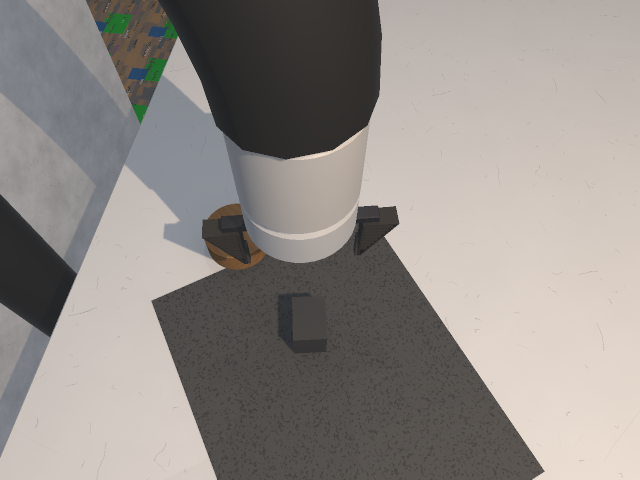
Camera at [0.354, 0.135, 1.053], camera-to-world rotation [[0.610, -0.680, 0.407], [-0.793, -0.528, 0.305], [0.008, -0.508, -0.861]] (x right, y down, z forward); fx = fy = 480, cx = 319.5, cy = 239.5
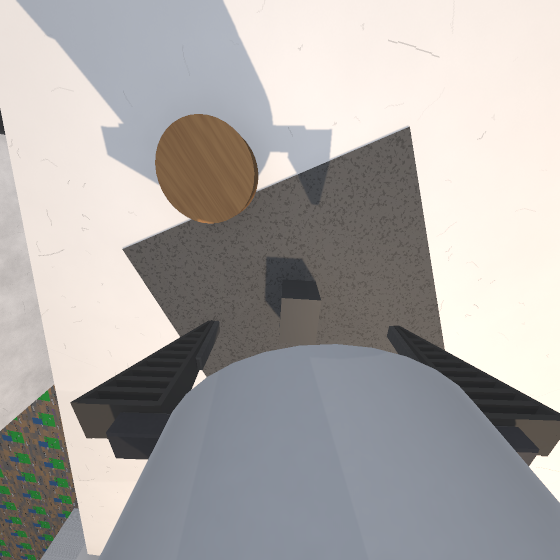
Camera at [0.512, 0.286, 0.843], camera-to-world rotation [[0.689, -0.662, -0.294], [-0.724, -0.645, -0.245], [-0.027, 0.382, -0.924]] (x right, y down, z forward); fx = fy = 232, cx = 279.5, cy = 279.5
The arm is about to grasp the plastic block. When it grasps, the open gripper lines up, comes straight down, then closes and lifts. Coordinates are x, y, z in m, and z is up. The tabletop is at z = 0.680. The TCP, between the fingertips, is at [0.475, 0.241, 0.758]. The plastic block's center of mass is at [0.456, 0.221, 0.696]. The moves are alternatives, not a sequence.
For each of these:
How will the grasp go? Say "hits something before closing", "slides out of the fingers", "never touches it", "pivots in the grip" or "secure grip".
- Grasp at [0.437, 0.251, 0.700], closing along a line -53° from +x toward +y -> hits something before closing
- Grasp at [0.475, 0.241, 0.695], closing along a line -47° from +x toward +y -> never touches it
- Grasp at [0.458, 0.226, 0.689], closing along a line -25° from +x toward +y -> secure grip
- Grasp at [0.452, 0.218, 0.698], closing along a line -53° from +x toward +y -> secure grip
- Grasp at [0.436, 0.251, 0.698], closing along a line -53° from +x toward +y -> hits something before closing
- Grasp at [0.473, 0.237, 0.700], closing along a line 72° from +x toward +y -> slides out of the fingers
